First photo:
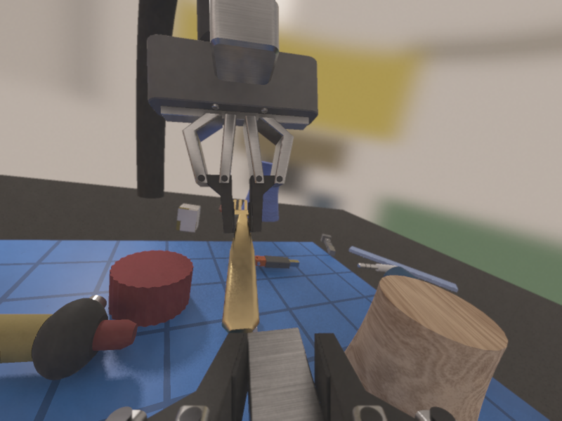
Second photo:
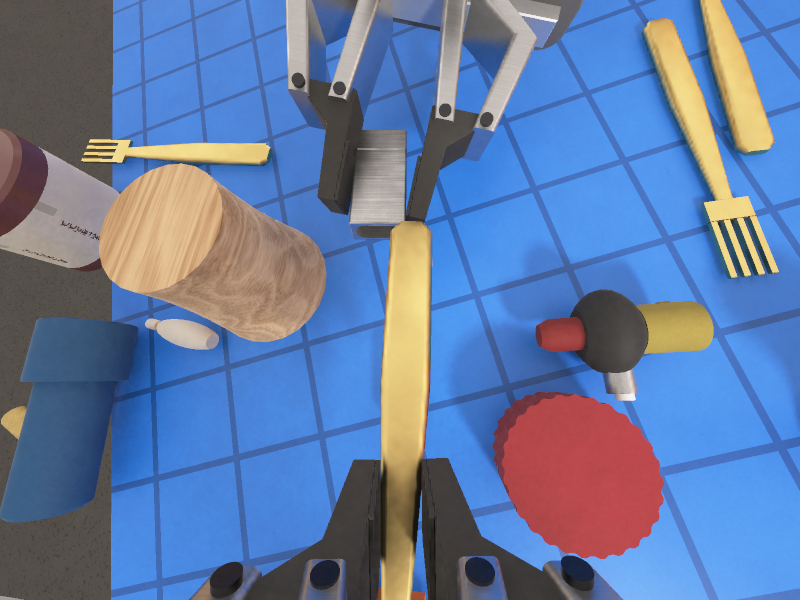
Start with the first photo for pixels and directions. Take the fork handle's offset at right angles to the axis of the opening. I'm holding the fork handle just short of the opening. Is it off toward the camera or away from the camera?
It's off toward the camera.
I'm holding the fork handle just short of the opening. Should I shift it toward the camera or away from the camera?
I should shift it away from the camera.
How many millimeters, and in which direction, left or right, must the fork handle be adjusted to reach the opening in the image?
12 mm, right
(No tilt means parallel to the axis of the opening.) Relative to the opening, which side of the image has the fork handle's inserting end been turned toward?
Left
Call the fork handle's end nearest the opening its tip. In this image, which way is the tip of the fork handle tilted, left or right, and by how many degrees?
Left, 2 degrees
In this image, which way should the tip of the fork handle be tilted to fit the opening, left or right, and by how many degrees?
Right, 2 degrees
